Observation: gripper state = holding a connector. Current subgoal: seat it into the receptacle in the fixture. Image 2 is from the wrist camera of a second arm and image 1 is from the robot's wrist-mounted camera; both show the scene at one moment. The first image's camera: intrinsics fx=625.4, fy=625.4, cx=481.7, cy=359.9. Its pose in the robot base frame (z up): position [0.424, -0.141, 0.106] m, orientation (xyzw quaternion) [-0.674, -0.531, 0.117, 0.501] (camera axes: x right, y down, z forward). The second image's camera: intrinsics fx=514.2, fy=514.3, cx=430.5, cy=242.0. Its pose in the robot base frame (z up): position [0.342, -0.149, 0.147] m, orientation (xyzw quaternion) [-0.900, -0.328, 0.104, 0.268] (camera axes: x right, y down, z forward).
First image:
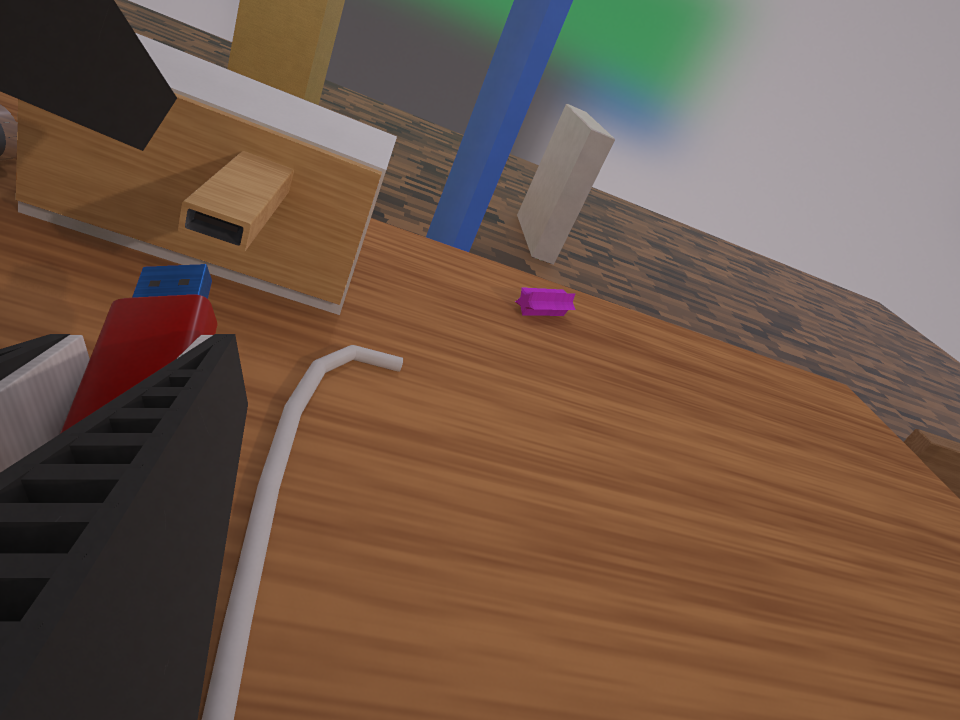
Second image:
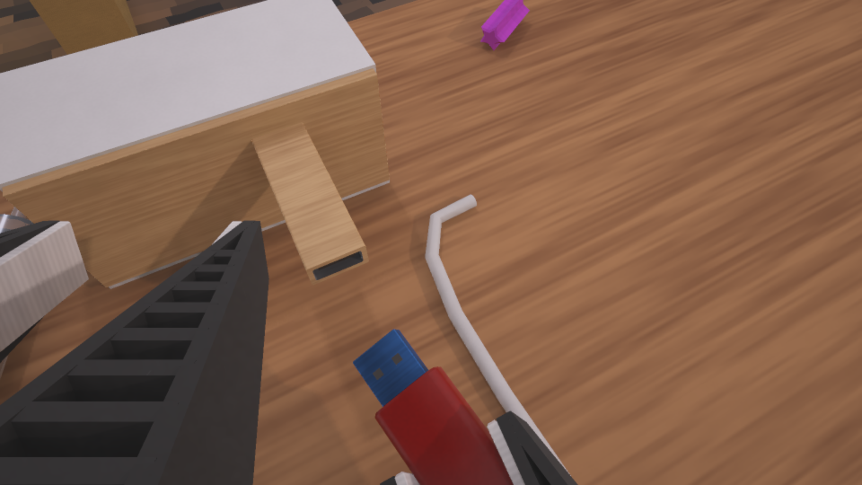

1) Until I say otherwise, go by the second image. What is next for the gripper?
Swing the connector's tail end 10.2° left and 11.9° closer to the camera, pivoting on its tip. Roll it 20.3° clockwise, as seen from its tail end. Shift the connector 1.7 mm closer to the camera. Then push it straight in.
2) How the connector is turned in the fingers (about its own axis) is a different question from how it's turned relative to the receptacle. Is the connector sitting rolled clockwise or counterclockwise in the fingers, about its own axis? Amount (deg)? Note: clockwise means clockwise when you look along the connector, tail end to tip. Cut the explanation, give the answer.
3.1° clockwise
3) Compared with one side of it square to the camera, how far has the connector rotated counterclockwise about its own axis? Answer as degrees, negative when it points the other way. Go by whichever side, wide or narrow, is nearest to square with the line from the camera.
13.4
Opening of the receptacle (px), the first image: [214, 227]
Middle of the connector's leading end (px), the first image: [178, 273]
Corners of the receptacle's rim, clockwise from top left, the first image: [187, 207], [244, 227], [239, 246], [184, 227]
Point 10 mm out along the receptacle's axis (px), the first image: [199, 243]
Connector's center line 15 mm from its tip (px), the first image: [163, 324]
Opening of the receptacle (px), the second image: [338, 265]
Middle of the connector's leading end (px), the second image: [375, 345]
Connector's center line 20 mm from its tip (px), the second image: [429, 420]
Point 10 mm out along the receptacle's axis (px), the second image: [353, 298]
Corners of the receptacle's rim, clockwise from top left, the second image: [312, 270], [361, 250], [363, 261], [316, 280]
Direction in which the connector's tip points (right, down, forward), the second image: [-0.60, -0.75, 0.28]
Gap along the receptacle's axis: 22.2 mm
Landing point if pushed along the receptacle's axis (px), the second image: [340, 269]
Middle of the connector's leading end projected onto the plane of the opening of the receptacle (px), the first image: [213, 234]
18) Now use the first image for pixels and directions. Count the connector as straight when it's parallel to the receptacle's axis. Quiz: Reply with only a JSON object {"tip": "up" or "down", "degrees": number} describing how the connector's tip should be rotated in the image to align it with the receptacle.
{"tip": "down", "degrees": 14.3}
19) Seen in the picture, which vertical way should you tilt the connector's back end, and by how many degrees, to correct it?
Up, 14.3°
